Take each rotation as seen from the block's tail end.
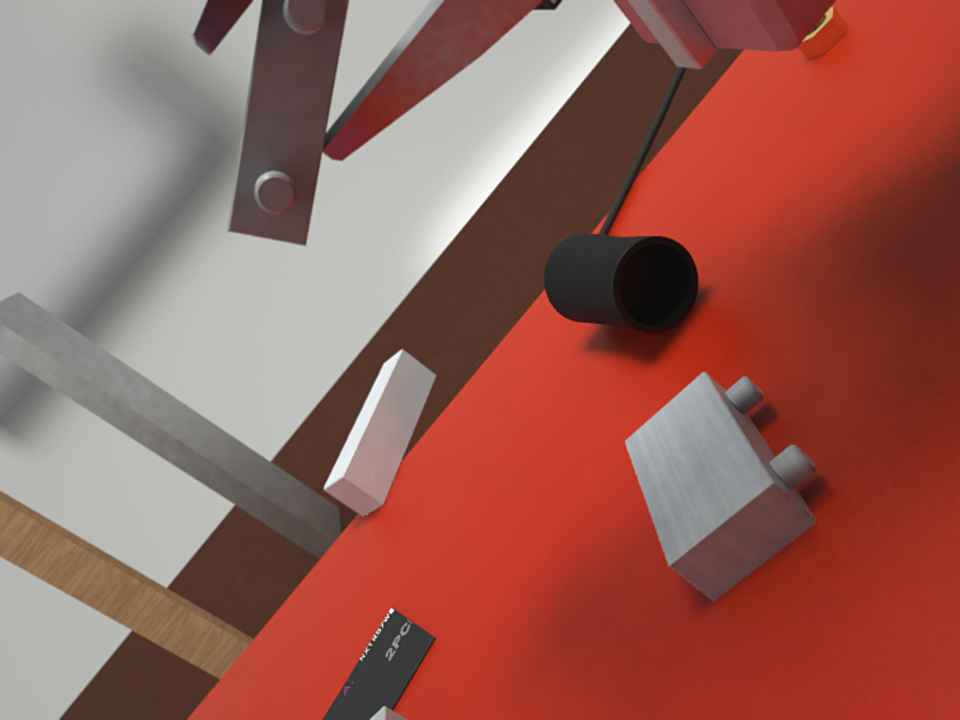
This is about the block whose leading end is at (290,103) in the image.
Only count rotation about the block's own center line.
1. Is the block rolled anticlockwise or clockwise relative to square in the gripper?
clockwise

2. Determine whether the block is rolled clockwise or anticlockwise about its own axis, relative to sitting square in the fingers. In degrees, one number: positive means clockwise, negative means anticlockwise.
28
